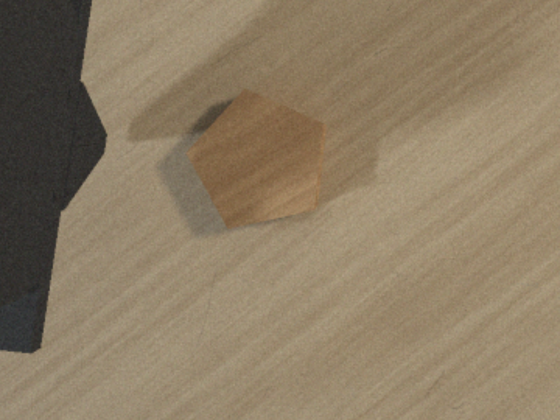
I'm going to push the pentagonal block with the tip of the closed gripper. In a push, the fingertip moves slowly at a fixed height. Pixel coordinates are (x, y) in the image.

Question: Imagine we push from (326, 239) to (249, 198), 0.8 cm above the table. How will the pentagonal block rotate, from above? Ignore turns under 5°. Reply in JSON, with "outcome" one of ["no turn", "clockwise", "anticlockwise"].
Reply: {"outcome": "clockwise"}
